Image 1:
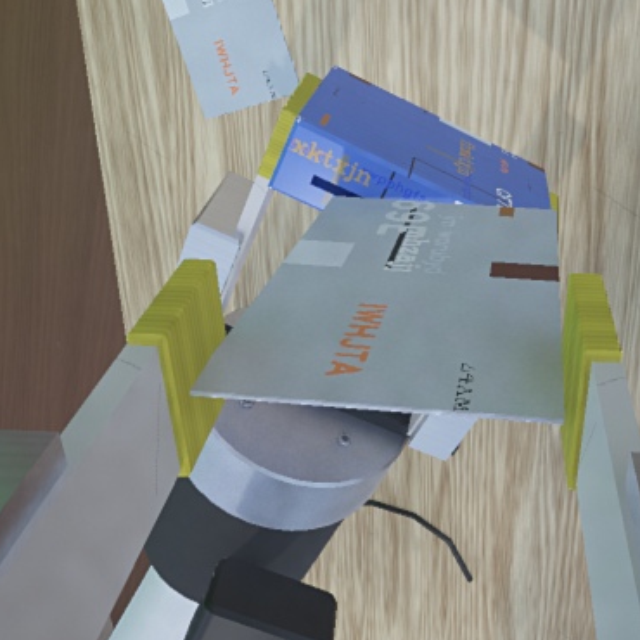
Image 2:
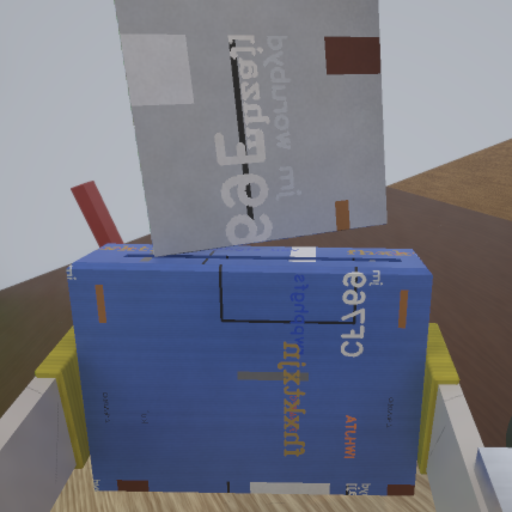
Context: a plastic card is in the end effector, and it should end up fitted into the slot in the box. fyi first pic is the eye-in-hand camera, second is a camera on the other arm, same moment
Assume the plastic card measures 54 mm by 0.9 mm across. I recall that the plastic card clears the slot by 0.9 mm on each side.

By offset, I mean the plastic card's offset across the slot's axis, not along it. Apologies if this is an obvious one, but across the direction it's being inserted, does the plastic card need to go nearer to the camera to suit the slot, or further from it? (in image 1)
further
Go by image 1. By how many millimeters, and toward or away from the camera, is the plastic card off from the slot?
8.4 mm toward the camera.
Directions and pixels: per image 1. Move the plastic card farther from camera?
Yes
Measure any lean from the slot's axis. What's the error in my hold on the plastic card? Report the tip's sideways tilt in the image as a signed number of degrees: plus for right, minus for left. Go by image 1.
4°
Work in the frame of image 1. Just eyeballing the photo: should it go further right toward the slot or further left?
It should go further left.
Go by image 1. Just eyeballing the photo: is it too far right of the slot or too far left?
It's too far right.
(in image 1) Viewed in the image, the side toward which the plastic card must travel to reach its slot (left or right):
Left
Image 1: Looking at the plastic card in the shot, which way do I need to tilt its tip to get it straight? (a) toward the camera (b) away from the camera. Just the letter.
a
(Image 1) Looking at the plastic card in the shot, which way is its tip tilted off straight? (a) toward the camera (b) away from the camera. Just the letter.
b
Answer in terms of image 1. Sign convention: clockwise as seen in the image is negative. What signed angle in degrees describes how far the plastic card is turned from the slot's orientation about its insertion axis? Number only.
25
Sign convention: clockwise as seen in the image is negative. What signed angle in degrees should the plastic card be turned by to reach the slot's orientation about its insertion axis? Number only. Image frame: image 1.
-25
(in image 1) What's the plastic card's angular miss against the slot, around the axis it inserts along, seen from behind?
25 degrees counterclockwise
